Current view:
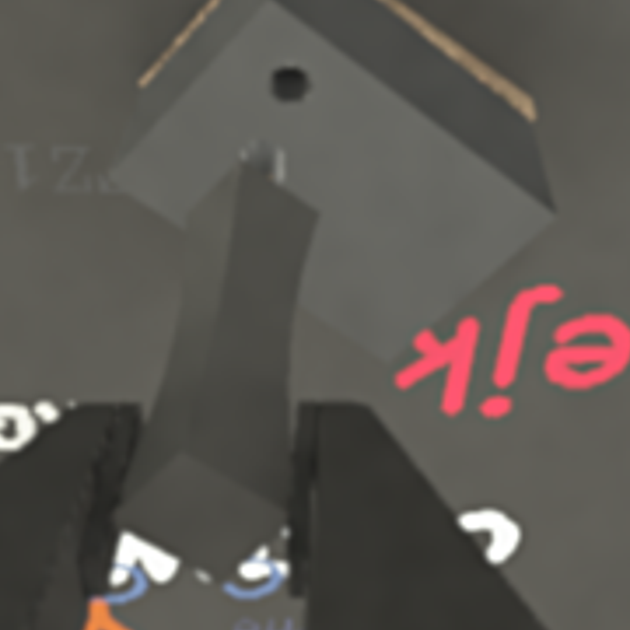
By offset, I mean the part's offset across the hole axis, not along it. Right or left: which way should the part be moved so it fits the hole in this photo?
right
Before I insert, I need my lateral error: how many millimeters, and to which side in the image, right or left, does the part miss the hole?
2 mm, left
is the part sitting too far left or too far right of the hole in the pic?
too far left
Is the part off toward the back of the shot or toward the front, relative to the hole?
Toward the front
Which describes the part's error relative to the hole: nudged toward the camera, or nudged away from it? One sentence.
It's nudged toward the camera.
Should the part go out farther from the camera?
Yes
